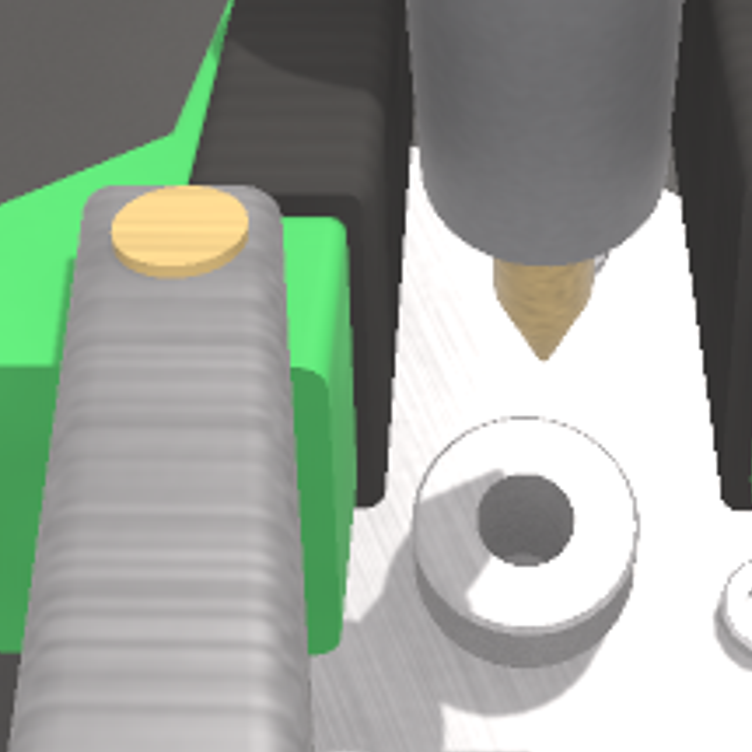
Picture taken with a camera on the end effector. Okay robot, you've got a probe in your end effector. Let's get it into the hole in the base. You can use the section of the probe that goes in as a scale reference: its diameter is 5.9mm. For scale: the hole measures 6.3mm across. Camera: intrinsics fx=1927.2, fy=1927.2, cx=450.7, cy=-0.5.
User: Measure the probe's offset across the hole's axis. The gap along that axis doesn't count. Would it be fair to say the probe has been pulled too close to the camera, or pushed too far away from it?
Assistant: pushed
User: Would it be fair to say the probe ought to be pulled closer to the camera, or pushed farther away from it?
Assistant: pulled
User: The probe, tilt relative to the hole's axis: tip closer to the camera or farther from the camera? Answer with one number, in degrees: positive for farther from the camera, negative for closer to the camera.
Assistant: -1
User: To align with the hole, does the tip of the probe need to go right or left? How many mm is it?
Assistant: left, 1 mm
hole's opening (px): [525, 519]
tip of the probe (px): [543, 355]
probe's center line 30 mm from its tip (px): [543, 69]
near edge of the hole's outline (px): [523, 567]
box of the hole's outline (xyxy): [476, 473, 574, 567]
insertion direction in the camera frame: [0.02, 0.61, 0.79]
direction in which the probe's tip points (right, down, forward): [0.04, 0.63, 0.78]
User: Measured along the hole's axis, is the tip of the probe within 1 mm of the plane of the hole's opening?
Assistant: no
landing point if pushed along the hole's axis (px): [540, 414]
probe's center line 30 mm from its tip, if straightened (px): [555, 80]
